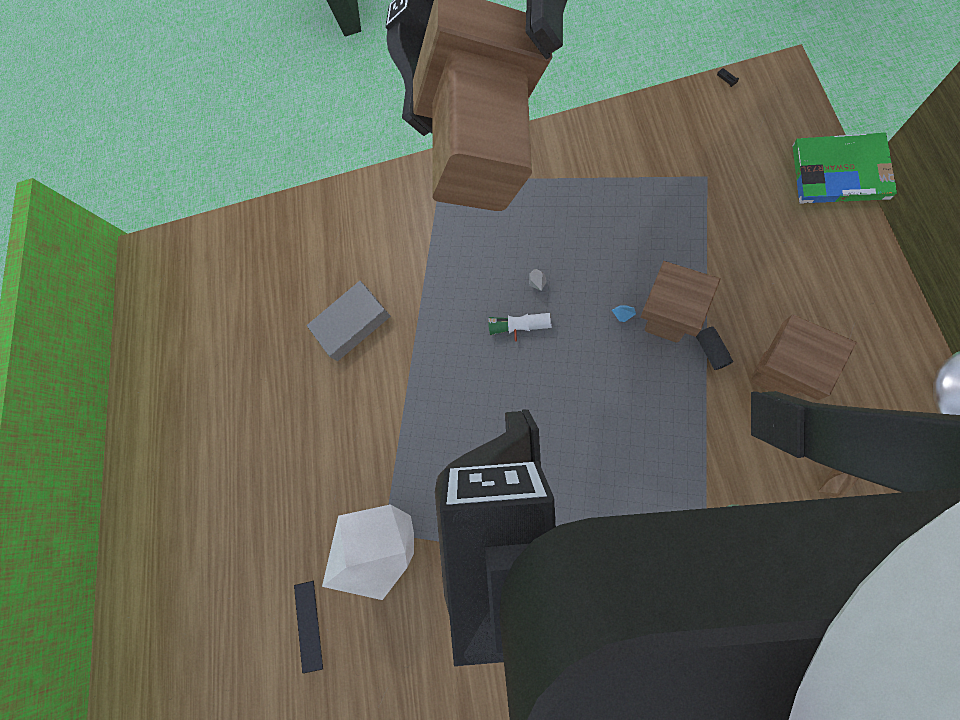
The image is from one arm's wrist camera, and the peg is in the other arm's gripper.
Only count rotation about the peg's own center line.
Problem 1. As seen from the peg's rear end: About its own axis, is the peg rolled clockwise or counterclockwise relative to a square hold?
clockwise
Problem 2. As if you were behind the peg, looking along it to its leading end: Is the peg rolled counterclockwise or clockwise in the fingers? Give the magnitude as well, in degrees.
clockwise, 31°
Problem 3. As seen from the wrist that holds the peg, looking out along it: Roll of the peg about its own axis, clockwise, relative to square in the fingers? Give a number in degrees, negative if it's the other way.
+31
